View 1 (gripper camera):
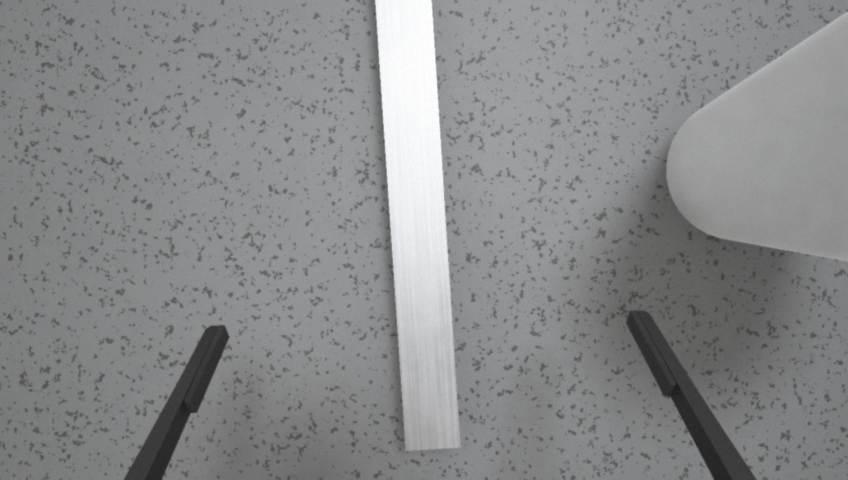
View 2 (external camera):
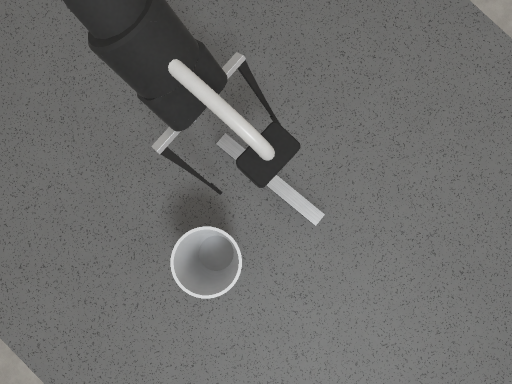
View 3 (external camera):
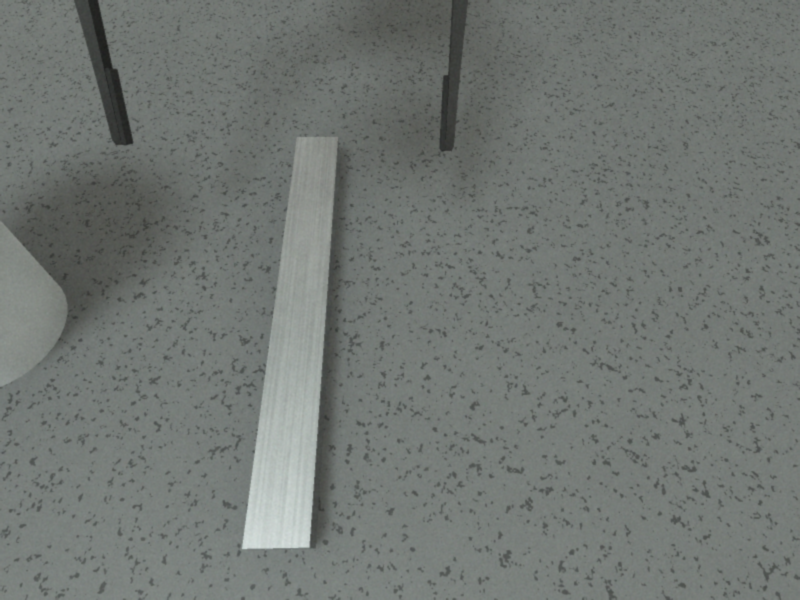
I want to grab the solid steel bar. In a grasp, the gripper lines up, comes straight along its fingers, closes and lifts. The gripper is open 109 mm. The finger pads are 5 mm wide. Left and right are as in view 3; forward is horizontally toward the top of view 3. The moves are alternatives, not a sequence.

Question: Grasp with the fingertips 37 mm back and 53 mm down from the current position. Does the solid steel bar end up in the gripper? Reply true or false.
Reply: true

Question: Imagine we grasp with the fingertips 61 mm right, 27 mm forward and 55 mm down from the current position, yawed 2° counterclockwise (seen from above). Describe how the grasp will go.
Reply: A finger hits the solid steel bar on the way in.

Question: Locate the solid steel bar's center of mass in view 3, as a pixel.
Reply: (304, 301)

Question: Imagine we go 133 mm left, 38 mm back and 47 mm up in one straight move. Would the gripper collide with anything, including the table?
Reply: Yes

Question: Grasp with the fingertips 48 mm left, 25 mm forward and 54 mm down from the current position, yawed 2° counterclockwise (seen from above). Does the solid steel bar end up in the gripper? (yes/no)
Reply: no

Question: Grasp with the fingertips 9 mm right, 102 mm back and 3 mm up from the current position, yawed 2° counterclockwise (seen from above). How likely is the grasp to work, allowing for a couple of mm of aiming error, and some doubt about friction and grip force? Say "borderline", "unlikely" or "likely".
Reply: unlikely

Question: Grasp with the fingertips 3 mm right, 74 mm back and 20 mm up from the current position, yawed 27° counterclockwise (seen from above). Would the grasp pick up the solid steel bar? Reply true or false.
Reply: false

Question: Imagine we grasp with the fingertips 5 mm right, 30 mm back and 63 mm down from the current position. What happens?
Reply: A finger hits the table on the way in.

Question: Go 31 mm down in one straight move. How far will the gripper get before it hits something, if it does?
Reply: All the way

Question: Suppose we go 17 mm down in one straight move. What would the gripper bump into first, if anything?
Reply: Nothing
